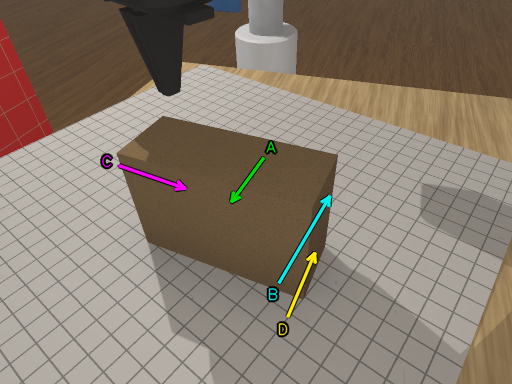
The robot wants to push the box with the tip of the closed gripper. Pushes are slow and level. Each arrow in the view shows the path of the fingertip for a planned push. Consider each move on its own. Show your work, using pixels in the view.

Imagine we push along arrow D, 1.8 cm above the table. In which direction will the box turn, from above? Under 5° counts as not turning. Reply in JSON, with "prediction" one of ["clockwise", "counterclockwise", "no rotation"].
Center of mass: [230, 204]
Path: [288, 316] to [314, 253]
Looking along the push, its line passes 5.6 cm right of the center of mass.
Pushing on the right turns it counterclockwise.
Answer: {"prediction": "counterclockwise"}

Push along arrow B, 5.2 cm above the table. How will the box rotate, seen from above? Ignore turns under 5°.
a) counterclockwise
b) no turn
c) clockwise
Center of mass: [230, 204]
Path: [279, 282] to [329, 196]
Looking along the push, its line passes 5.6 cm right of the center of mass.
Pushing on the right turns it counterclockwise.
Answer: a
